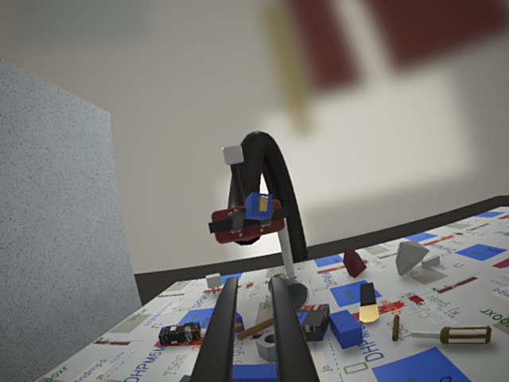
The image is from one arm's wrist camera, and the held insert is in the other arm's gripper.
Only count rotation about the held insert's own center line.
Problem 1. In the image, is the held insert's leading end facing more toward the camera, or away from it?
toward
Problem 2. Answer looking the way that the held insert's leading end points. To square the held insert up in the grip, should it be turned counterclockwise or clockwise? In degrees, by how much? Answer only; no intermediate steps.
clockwise, 17°
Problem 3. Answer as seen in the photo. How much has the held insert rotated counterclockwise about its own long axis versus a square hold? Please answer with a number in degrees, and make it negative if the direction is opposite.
-17
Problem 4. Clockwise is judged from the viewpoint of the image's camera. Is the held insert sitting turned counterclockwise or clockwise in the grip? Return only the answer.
clockwise
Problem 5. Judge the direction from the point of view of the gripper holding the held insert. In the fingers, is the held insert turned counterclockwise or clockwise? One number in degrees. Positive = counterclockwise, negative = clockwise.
17
